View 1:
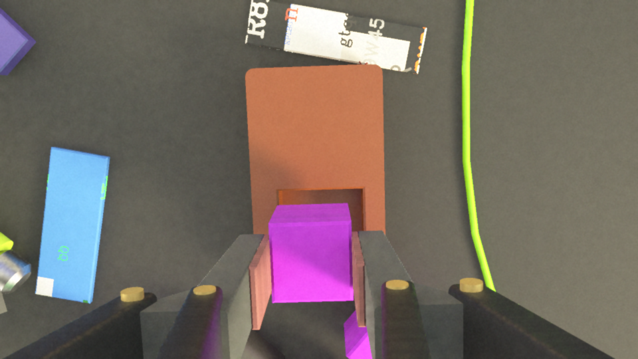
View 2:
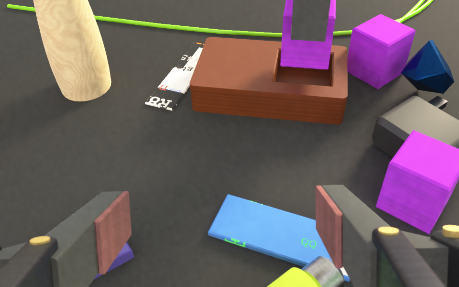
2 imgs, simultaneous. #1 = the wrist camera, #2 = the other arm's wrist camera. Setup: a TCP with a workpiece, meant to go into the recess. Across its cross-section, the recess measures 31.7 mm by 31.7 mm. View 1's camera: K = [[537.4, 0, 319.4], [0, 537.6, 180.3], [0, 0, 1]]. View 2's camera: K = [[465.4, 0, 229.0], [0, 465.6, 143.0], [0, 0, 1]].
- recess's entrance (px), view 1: (322, 231)
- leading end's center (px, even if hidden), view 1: (313, 237)
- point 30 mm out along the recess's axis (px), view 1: (320, 253)
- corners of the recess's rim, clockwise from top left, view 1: (278, 191), (362, 188), (364, 270), (282, 272)
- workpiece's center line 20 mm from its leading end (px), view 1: (312, 253)
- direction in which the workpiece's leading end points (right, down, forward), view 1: [0.01, -0.14, 0.99]
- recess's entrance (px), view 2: (303, 66)
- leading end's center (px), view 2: (305, 55)
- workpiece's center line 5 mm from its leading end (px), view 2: (306, 47)
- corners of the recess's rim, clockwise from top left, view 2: (278, 49), (332, 52), (331, 85), (273, 80)
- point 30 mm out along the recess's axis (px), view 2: (308, 18)
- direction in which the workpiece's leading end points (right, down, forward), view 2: [0.03, 0.71, 0.70]
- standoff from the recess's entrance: 9 mm
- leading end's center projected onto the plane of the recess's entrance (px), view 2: (303, 69)
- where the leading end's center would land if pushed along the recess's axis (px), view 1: (314, 231)
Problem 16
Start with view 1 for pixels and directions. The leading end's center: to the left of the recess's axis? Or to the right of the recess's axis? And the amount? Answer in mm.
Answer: 3 mm left
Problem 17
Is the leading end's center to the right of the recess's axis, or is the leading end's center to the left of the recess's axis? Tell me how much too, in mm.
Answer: 3 mm left
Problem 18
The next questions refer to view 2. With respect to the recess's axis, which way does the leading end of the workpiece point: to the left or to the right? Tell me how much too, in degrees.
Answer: 0 deg
